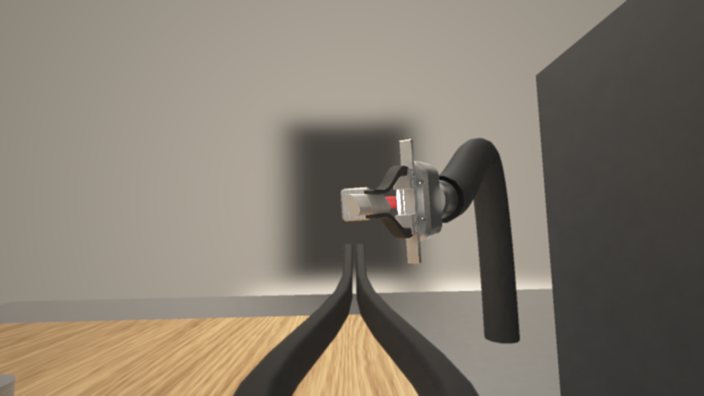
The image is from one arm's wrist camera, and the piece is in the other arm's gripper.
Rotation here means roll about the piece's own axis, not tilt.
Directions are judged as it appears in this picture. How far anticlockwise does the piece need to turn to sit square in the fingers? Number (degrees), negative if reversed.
-31.9
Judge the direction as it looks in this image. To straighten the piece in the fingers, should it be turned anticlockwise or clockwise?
clockwise
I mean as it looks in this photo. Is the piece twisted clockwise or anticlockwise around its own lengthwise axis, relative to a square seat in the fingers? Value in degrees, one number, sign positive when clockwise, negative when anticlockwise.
-31.9
